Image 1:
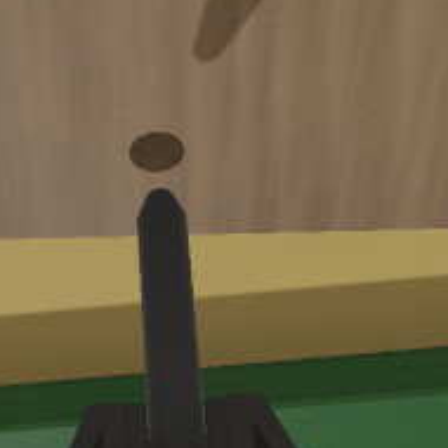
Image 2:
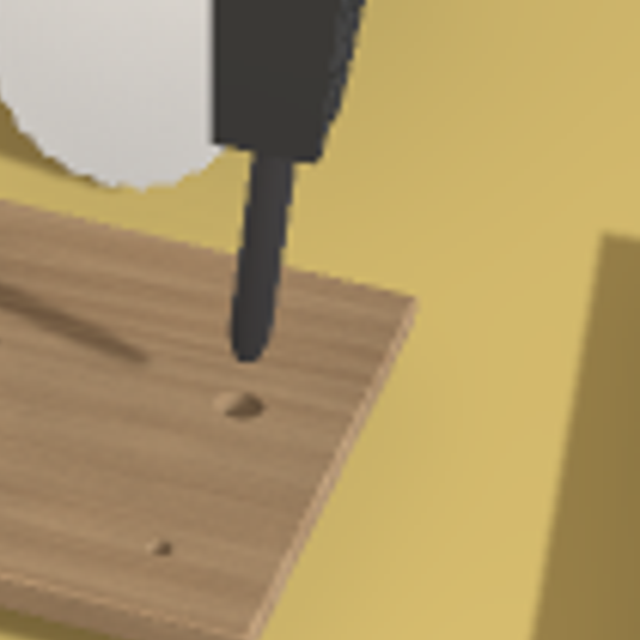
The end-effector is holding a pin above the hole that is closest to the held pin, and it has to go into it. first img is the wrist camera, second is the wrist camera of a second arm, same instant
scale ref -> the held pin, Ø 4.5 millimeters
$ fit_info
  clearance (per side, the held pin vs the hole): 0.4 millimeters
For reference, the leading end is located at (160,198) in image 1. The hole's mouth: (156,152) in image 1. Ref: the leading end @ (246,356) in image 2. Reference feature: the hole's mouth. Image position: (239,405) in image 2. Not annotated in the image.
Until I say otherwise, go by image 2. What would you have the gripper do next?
It's lined up and straight, so guide it straight in.
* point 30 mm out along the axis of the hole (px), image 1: (175,413)
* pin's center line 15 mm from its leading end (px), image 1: (169,326)
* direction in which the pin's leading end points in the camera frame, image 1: [-0.03, -0.77, 0.64]
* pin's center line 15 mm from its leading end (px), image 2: (264,229)
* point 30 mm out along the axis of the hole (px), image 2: (276,148)
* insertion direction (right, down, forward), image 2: [-0.09, 0.76, 0.65]
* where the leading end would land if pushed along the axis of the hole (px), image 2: (239,405)
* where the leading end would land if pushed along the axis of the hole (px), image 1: (156,152)
